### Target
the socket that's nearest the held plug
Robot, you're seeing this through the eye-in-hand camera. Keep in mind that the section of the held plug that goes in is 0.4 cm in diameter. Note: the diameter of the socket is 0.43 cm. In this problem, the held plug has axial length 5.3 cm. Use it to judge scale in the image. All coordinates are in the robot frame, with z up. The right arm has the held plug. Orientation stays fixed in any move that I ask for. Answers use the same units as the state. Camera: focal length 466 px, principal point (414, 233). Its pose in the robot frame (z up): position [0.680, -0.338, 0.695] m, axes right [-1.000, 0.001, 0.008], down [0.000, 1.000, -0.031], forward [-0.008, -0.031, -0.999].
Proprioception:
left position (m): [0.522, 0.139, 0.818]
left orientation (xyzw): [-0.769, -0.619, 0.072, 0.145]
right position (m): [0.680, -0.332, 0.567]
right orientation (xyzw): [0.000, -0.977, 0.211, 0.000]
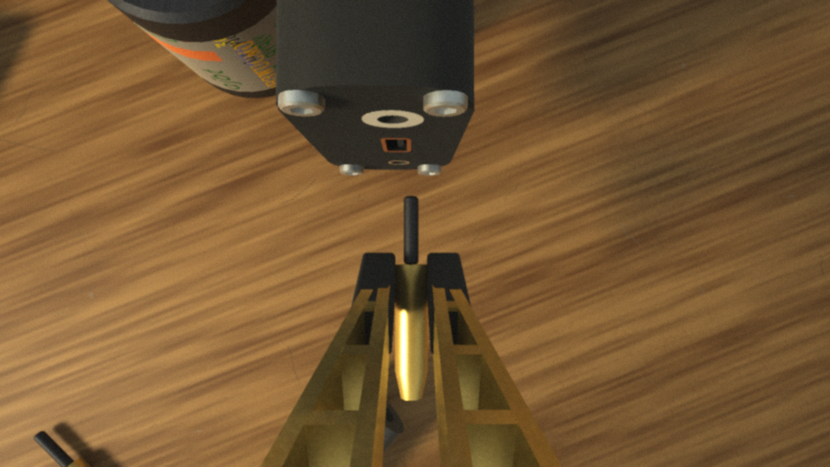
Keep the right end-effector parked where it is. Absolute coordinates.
[0.680, -0.332, 0.567]
